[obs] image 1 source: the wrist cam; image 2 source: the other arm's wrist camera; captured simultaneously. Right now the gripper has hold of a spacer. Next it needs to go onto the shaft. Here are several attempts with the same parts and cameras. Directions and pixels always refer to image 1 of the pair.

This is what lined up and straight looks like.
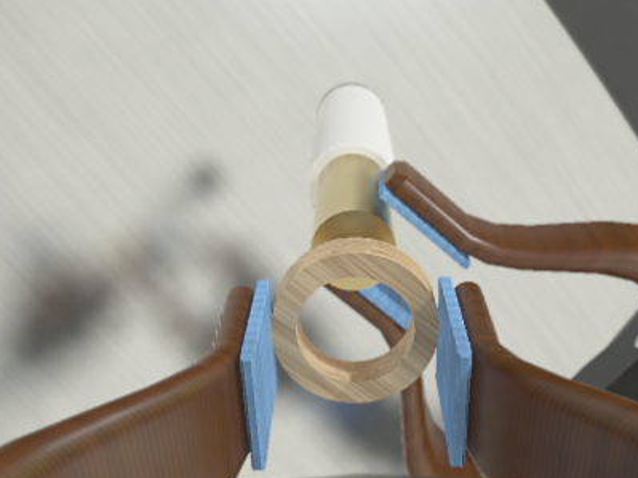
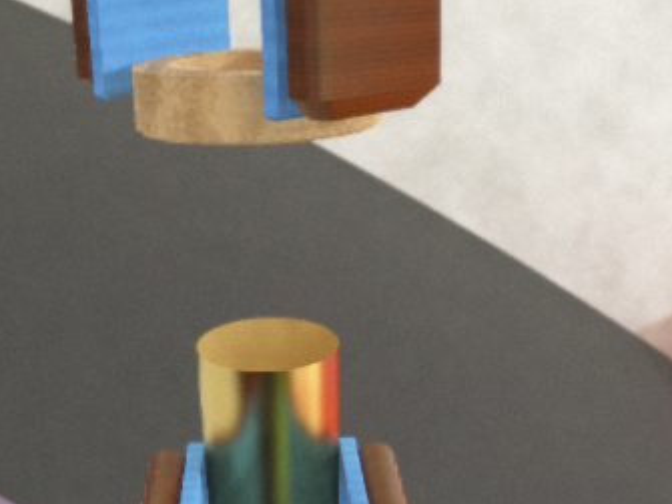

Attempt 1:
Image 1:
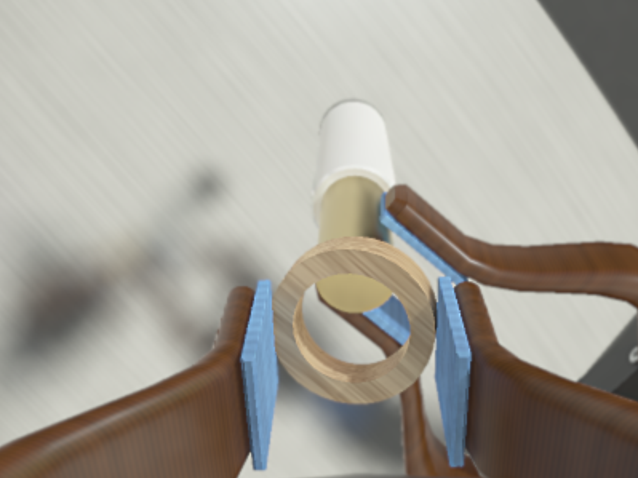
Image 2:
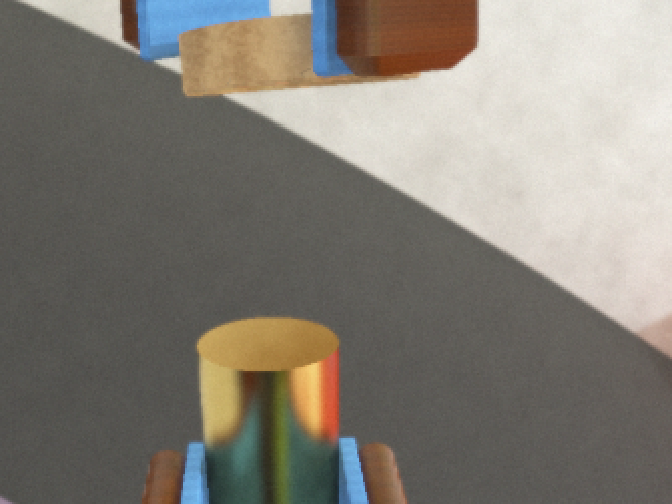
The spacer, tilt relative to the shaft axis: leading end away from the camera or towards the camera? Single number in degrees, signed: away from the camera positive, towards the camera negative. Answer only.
4

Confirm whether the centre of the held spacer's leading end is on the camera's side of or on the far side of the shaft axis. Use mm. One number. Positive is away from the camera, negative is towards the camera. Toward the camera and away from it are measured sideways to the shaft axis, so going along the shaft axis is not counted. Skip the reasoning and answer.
-6
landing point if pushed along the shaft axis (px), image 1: (355, 244)
